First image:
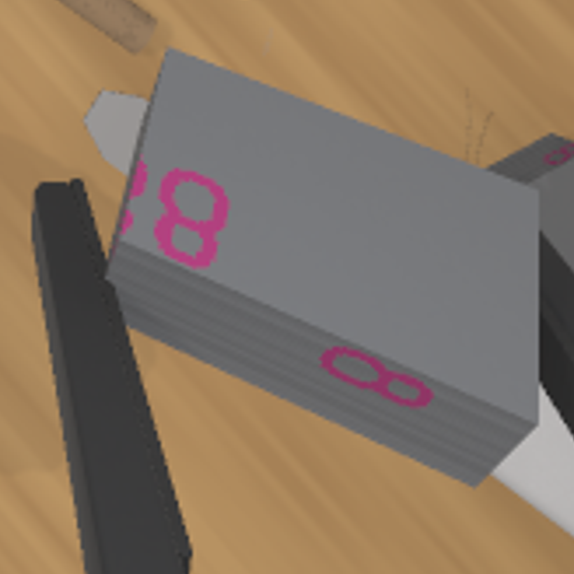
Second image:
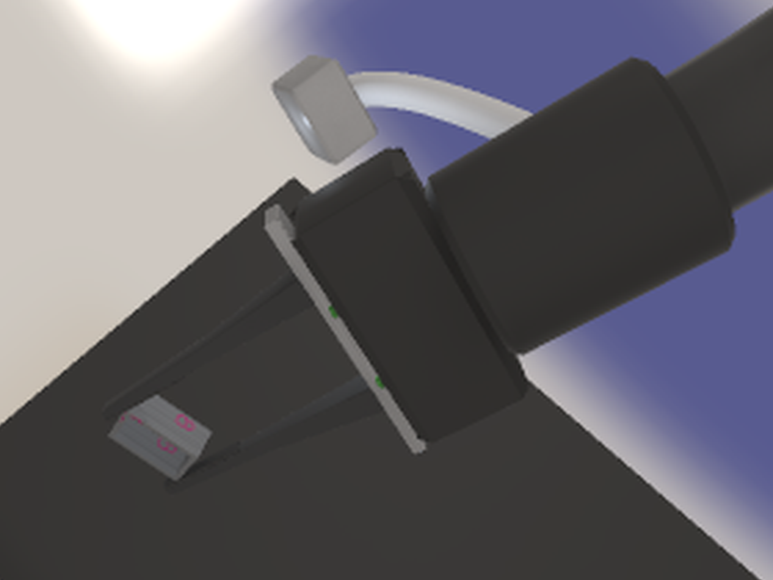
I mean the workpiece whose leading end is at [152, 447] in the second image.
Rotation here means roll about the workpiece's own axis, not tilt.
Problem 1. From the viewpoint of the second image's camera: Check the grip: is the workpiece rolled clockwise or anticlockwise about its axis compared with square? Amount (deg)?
Anticlockwise, 25 degrees

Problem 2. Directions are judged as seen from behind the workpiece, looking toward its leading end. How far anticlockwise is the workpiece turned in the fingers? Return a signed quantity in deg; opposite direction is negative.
-25

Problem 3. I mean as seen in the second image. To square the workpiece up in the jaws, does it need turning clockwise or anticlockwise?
Clockwise
